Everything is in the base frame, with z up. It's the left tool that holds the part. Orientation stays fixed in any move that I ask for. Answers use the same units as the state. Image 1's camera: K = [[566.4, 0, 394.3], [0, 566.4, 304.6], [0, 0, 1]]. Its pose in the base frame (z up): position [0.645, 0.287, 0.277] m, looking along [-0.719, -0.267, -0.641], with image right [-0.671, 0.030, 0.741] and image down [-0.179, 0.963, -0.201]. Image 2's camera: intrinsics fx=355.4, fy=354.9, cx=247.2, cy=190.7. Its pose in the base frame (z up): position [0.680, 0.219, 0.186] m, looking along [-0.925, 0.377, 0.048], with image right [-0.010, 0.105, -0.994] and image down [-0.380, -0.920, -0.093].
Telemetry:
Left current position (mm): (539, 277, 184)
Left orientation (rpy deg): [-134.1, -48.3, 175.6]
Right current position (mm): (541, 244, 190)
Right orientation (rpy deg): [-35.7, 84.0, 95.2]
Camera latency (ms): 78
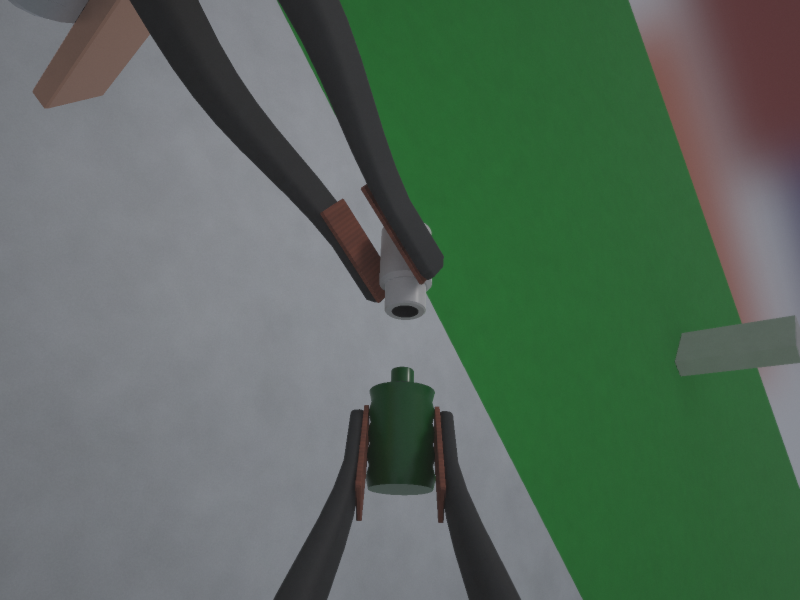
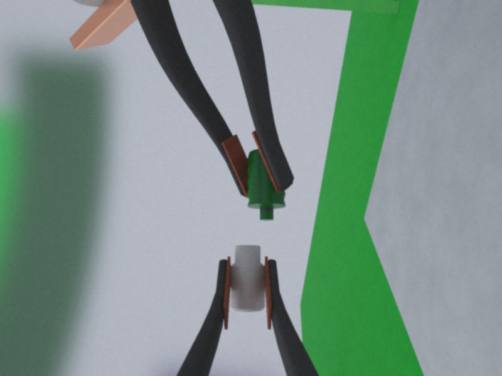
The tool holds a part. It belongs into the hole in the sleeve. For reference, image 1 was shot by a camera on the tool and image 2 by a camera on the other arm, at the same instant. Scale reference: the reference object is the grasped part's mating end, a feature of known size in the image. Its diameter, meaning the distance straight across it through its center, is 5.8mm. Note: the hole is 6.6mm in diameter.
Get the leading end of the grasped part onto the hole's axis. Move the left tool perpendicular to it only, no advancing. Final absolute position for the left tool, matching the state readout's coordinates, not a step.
(547, 275, 192)
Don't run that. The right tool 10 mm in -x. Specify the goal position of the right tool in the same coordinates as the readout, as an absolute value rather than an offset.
(531, 244, 190)
